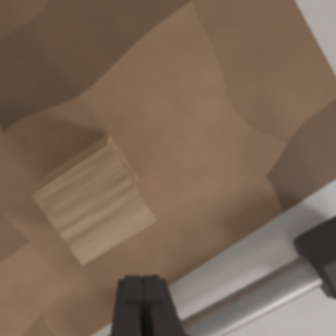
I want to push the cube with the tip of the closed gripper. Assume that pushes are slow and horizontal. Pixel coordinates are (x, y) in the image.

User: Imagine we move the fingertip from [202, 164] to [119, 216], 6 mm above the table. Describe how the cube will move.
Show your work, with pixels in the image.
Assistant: In the image, it goes mostly left.
The center of mass is at [96, 196]. Projected to the push's height, it's at [98, 188].
The push's line passes below the center of mass.
Pushing left, below the center of mass, turns it clockwise.
Answer: It slides, and turns clockwise by about 55° (seen from above).
